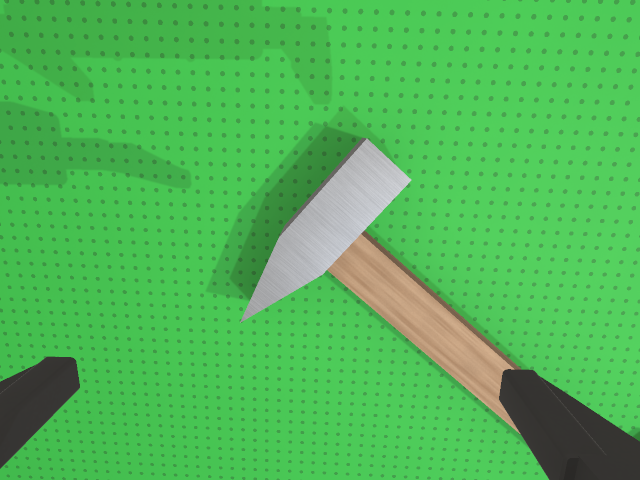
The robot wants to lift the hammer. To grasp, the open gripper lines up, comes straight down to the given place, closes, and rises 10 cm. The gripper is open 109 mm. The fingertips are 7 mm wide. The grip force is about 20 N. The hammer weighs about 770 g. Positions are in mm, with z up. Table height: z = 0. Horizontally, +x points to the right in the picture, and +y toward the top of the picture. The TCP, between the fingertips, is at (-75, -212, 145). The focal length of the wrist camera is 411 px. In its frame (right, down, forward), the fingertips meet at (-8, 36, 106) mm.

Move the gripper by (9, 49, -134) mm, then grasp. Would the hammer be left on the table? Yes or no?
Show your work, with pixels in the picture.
Open fingertips: (227, 154) and (427, 157)
Their height above the table: 11 mm
Way in: clear.
The fingers overlap it by 19 mm from their tips.
They meet a corner or a slope.
That's too steep for friction to hold.
Answer: Yes
